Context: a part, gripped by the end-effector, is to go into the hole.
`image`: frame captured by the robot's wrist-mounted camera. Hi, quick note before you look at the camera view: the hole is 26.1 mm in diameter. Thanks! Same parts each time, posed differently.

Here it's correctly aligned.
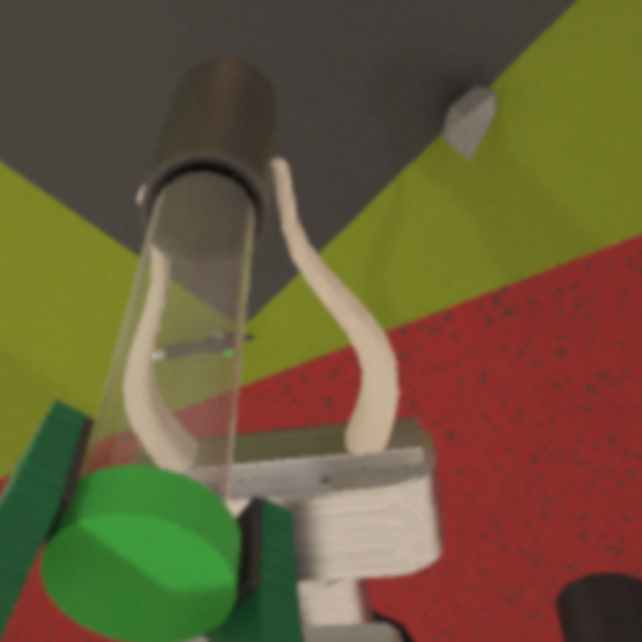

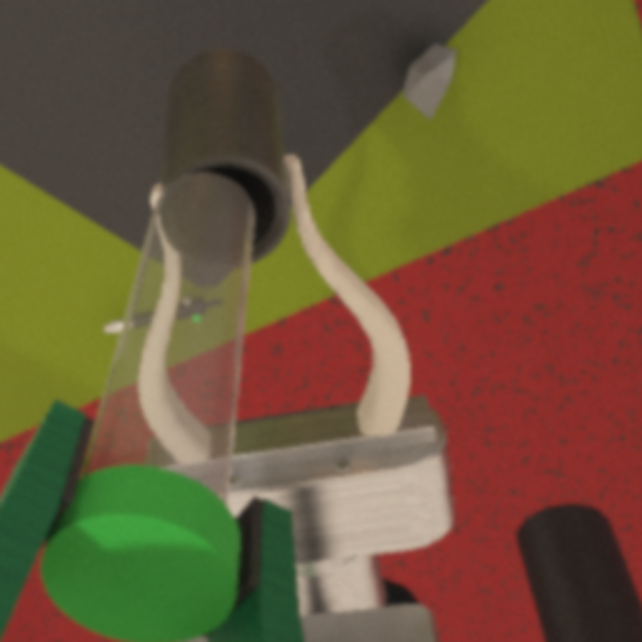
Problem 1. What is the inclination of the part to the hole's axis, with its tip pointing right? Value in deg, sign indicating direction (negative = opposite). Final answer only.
5
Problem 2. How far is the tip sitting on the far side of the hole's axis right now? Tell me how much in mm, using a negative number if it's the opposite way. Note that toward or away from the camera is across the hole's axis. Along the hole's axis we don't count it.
-1.4
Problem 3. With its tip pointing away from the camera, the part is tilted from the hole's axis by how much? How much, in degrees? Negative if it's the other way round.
4
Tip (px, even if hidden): x=203, y=217
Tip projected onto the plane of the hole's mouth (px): x=203, y=211
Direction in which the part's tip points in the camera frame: [0.16, -0.61, 0.77]
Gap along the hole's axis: 2.6 mm
